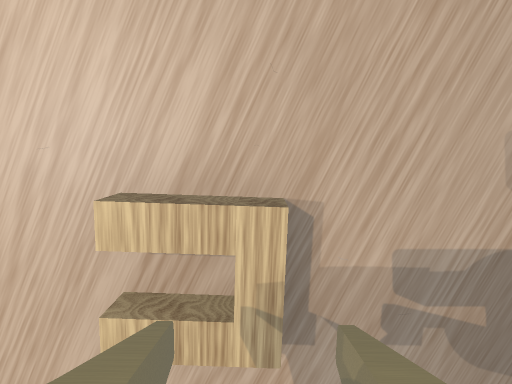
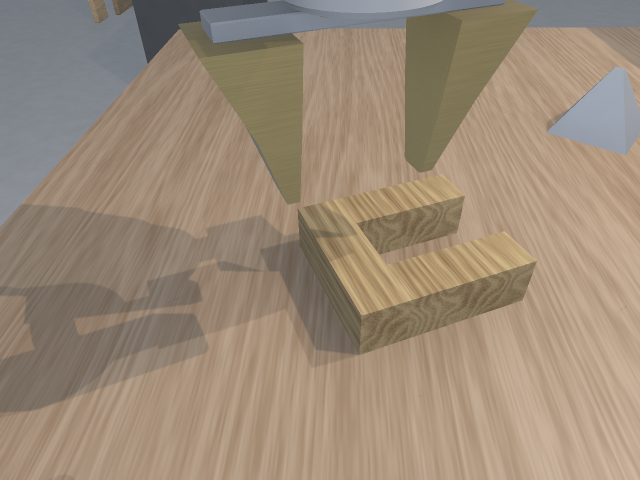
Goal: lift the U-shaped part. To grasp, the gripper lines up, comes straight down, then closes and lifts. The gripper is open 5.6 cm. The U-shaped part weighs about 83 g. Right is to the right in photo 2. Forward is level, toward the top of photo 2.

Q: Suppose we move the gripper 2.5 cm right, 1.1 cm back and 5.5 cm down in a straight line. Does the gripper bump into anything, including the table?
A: Yes.
